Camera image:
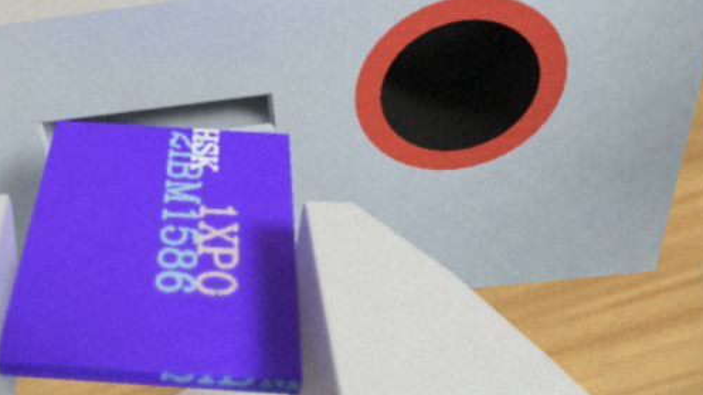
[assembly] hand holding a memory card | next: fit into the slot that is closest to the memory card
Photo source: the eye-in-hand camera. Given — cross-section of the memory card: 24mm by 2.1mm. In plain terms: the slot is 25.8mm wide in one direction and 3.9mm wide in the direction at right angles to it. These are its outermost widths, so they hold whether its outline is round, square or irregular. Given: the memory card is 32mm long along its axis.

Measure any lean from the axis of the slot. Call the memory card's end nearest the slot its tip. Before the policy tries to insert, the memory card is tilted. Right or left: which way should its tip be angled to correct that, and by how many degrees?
Left, 1.9 degrees

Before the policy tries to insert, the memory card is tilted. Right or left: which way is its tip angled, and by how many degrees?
Right, 1.9 degrees

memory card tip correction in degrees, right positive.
-1.9

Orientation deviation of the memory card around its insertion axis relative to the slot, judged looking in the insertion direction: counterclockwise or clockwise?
clockwise

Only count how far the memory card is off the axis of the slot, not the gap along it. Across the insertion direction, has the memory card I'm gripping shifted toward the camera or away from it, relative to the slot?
It has shifted toward the camera.

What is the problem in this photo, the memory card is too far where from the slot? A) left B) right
B

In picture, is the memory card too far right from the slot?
Yes
